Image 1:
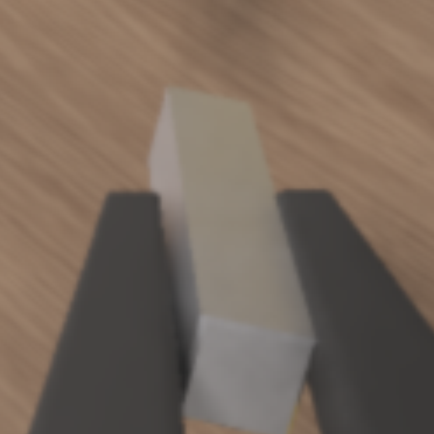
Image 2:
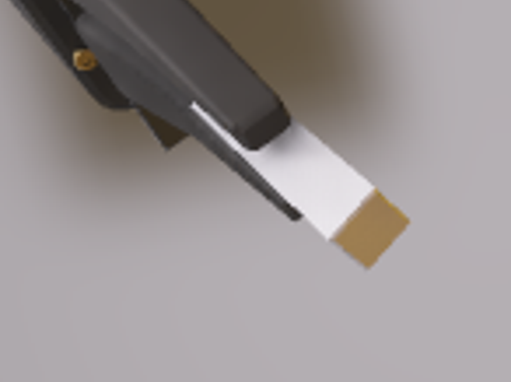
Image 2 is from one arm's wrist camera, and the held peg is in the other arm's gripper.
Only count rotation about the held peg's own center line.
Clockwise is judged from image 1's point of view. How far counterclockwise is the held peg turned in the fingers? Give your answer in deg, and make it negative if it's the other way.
-14
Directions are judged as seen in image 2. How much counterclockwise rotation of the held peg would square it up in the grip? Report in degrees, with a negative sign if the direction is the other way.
-14
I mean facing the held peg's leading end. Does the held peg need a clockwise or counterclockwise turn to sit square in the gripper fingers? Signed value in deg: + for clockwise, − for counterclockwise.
14
